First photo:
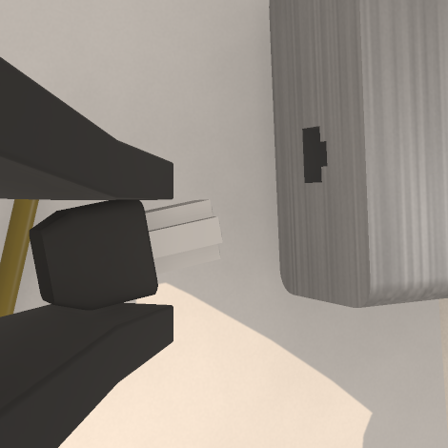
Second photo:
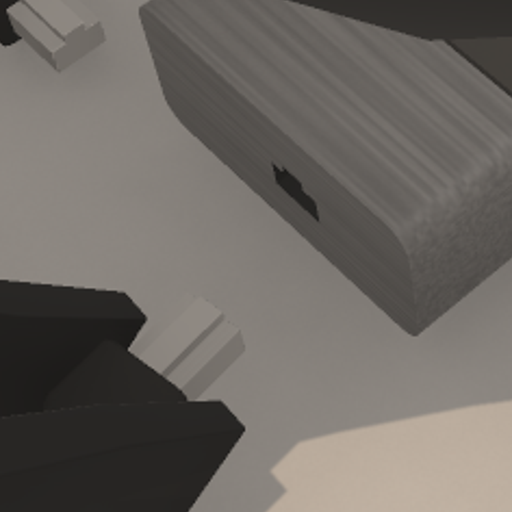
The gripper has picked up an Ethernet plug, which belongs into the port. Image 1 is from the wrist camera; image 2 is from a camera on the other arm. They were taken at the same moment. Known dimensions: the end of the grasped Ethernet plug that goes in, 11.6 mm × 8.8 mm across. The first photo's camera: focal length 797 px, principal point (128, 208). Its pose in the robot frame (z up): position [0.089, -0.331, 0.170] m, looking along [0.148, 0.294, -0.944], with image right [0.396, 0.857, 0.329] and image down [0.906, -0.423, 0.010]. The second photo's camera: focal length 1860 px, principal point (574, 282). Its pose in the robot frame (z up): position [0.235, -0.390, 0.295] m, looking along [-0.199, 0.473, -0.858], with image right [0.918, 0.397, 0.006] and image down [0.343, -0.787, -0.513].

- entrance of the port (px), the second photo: (295, 192)
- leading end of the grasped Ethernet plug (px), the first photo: (209, 228)
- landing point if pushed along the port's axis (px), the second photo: (344, 221)
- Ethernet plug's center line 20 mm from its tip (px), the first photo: (113, 250)
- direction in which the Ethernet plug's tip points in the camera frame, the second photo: [0.61, -0.67, 0.42]
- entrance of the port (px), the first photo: (311, 155)
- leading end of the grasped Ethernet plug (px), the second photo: (217, 320)
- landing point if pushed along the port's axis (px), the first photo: (330, 220)
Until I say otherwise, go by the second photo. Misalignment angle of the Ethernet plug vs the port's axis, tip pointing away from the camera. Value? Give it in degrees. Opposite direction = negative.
5
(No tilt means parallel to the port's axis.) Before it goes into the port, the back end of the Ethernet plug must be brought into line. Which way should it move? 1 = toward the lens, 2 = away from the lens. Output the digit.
2
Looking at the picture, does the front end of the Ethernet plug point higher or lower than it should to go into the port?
higher
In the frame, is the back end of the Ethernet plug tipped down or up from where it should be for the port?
down
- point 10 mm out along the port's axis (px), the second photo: (251, 226)
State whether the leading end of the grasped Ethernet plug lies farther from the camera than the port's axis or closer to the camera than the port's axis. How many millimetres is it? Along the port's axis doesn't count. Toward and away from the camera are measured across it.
12 mm closer
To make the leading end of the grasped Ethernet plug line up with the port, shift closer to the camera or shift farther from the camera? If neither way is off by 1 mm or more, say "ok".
farther
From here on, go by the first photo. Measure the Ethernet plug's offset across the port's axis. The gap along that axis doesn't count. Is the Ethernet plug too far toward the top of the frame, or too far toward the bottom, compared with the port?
Too far toward the bottom
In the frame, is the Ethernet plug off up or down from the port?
down
